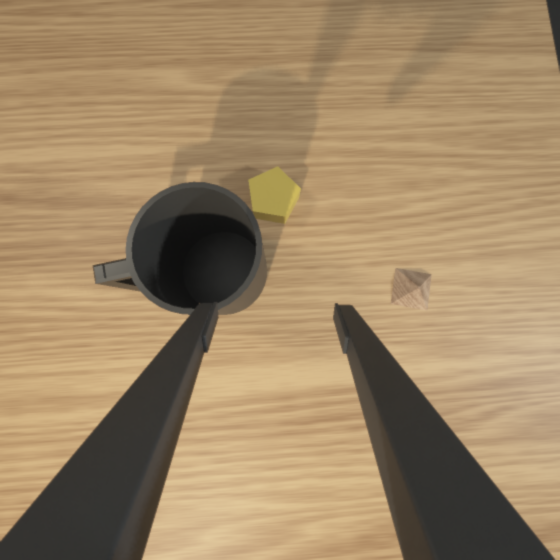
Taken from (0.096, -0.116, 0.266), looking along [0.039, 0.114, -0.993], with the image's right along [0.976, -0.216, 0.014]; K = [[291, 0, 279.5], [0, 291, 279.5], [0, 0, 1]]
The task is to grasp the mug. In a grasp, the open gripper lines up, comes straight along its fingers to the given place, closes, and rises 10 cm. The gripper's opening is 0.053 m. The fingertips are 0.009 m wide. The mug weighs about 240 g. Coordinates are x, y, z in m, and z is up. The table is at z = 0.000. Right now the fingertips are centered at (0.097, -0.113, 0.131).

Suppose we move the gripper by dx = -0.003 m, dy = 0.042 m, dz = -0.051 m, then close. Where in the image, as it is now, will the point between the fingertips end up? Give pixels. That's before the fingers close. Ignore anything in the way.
(257, 248)

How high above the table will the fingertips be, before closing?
0.081 m

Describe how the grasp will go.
It's held firmly, and lifts cleanly.
